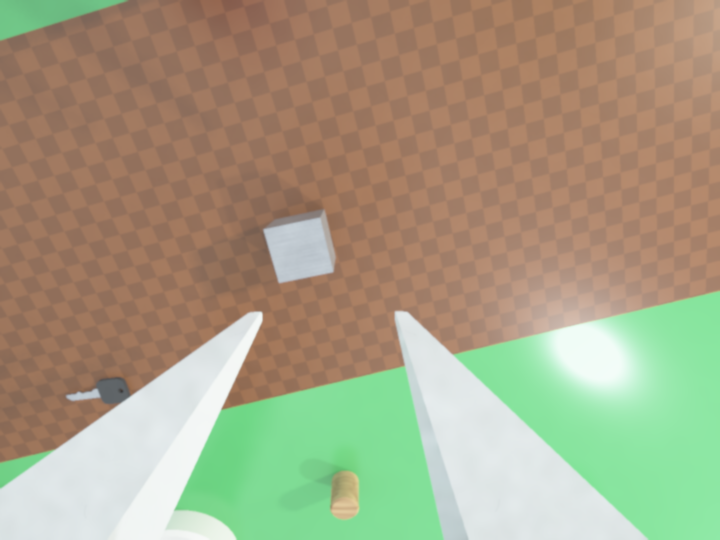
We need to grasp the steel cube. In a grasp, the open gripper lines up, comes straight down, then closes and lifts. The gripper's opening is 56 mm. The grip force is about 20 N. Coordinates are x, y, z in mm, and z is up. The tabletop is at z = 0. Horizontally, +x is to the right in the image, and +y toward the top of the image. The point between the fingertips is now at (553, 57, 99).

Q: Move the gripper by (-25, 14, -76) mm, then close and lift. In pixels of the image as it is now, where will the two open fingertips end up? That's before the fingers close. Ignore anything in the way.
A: (247, 240) and (340, 240)

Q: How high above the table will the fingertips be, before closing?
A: 22 mm

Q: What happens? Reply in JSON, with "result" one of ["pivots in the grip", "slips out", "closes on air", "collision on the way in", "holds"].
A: {"result": "holds"}
